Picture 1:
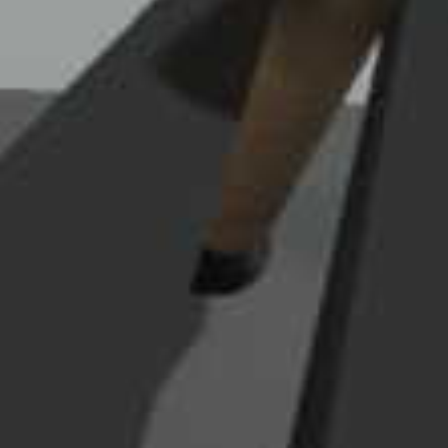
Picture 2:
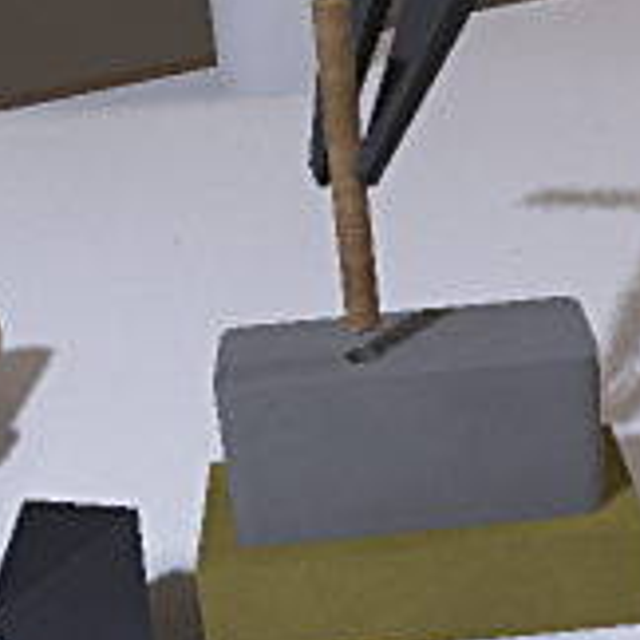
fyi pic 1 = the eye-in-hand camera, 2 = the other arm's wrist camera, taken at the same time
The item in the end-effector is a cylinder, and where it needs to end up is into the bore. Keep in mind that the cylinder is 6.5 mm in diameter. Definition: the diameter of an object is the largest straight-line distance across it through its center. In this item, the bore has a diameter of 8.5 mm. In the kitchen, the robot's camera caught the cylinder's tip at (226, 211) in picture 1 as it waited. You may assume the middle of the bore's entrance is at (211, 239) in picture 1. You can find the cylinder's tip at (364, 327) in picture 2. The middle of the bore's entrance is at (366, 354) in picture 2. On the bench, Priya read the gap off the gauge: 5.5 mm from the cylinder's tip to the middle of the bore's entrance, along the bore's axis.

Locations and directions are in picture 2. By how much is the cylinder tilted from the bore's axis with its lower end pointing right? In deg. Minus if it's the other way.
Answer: 0
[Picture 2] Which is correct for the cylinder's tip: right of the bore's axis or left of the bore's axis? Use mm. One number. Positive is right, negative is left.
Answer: +0.1
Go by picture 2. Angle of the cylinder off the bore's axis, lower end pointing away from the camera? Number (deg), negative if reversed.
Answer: -1
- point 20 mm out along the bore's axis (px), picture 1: (272, 114)
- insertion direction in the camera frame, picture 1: [-0.31, 0.47, 0.82]
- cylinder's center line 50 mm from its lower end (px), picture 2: (336, 62)
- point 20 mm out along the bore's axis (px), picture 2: (356, 255)
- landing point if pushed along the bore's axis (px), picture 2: (366, 354)
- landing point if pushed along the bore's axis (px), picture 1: (210, 242)
